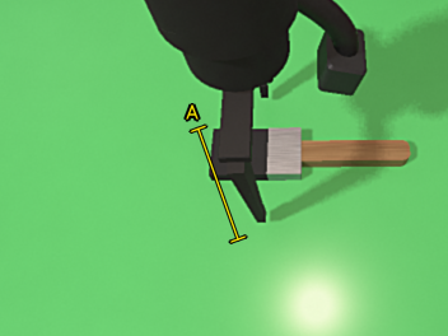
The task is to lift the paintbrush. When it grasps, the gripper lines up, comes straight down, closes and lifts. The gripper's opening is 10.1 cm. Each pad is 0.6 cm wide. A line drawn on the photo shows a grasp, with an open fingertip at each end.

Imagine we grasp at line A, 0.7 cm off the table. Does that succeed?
No.
